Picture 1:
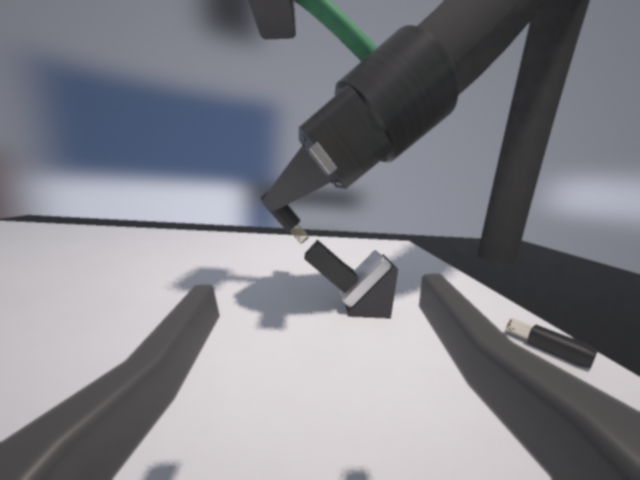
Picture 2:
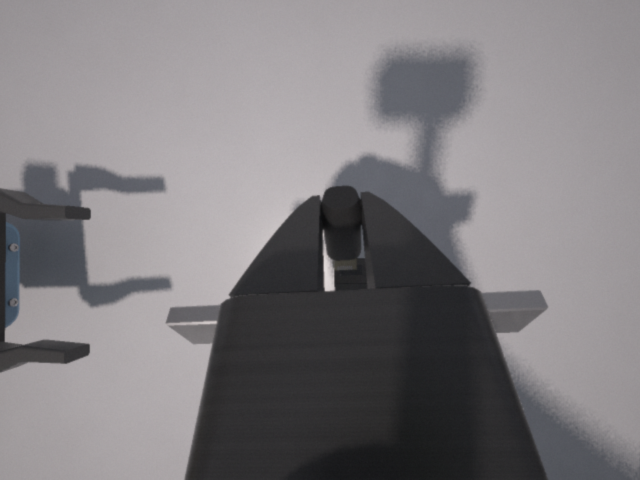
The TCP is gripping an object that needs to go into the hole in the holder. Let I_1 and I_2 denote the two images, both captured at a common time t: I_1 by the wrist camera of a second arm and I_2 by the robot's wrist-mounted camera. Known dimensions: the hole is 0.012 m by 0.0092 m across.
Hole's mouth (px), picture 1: (310, 248)
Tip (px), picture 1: (305, 239)
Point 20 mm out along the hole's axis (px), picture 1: (293, 233)
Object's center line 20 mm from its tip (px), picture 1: (290, 221)
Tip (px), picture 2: (344, 264)
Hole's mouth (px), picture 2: (351, 270)
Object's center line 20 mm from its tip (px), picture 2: (343, 241)
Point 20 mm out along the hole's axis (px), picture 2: (351, 244)
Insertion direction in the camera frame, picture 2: [0.07, 0.71, 0.70]
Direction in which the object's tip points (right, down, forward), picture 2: [0.10, 0.59, 0.80]
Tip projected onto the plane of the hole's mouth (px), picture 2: (344, 275)
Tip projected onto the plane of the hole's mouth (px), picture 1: (313, 246)
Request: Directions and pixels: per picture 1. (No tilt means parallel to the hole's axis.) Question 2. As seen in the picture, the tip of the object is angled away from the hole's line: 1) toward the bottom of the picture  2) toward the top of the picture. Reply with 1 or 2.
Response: 1
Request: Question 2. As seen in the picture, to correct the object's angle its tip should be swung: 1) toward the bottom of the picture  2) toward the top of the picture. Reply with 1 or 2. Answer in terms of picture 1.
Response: 2
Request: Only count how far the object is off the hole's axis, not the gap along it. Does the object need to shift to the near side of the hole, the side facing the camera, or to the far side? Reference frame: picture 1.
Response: far
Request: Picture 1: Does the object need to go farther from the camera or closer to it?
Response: Farther from the camera, by 4.2 mm.
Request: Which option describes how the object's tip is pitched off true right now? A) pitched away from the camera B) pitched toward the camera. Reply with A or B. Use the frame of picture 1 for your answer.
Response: A
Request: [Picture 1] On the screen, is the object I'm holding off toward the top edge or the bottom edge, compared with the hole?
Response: top
